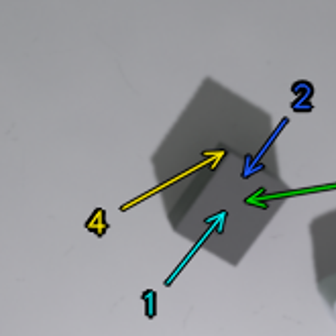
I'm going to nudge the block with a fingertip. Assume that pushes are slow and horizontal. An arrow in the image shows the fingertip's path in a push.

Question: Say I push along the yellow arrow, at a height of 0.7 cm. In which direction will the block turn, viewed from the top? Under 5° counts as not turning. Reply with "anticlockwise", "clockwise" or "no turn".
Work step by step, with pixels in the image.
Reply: The push goes from (122, 208) to (222, 152).
In the image, it goes mostly right.
The center of mass is at (227, 204).
The push's line passes above the center of mass.
Pushing right, above the center of mass, turns it clockwise.
Answer: clockwise
